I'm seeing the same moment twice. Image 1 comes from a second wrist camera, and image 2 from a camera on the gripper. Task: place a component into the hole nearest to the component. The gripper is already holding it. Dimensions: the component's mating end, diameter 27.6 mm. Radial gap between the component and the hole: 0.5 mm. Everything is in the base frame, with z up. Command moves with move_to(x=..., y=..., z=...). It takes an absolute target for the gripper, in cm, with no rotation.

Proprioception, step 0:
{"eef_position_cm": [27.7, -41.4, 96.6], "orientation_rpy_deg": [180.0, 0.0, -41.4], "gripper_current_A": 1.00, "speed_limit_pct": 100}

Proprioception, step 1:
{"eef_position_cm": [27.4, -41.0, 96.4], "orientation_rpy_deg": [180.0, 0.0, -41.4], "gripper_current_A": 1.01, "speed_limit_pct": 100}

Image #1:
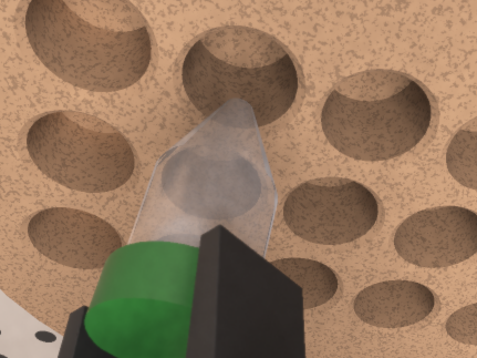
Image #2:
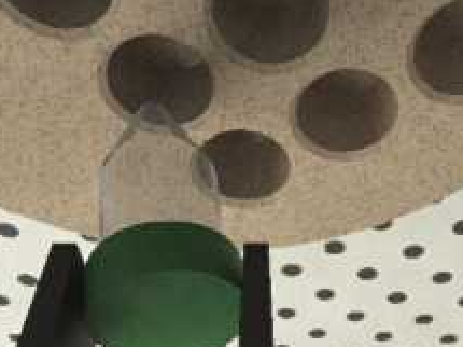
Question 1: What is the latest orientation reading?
[180.0, 0.0, -41.4]
